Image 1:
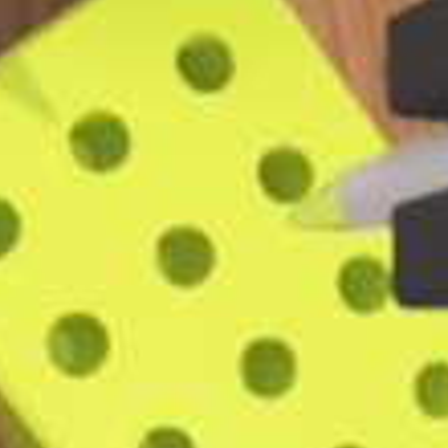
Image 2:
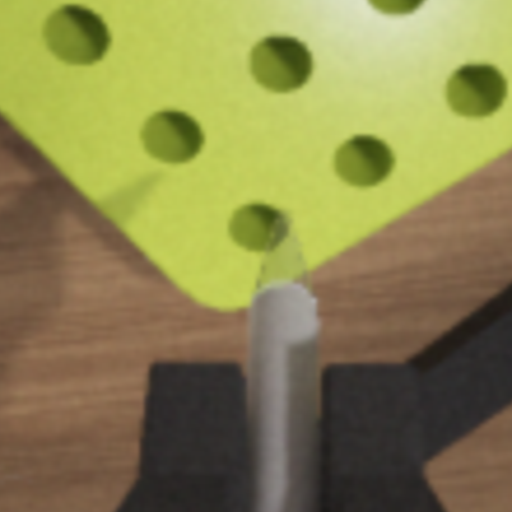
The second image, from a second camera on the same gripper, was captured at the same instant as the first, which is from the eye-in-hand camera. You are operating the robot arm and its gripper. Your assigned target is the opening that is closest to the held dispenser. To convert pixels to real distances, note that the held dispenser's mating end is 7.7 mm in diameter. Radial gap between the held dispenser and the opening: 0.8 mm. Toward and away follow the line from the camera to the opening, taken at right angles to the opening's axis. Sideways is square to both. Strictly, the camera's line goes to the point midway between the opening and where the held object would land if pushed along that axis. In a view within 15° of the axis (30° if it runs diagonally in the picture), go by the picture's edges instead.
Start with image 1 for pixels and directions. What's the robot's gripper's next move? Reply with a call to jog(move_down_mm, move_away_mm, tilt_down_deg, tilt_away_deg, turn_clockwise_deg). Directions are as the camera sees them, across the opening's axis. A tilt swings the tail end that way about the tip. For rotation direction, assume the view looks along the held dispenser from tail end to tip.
jog(-0.4, 0.5, 0, 0, 0)

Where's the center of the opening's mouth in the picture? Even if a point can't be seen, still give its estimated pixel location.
[185, 256]

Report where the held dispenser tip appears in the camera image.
[290, 222]

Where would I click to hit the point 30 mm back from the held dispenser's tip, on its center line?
[416, 180]

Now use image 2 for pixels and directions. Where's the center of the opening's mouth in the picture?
[280, 64]

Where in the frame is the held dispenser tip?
[283, 212]

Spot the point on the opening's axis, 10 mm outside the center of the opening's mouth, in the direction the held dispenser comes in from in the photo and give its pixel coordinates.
[280, 100]

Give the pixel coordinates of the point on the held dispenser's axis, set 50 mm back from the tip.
[282, 496]

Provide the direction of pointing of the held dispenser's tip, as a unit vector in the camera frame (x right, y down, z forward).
[-0.06, -0.70, 0.72]

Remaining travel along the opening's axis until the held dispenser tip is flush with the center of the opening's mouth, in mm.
36 mm

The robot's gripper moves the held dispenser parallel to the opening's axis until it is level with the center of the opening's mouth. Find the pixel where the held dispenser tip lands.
[284, 66]

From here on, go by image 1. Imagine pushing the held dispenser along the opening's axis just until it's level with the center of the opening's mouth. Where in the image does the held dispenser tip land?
[183, 259]

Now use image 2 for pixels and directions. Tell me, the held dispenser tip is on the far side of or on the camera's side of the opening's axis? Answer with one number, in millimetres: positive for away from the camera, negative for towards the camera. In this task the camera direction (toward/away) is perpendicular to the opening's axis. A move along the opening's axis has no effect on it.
0
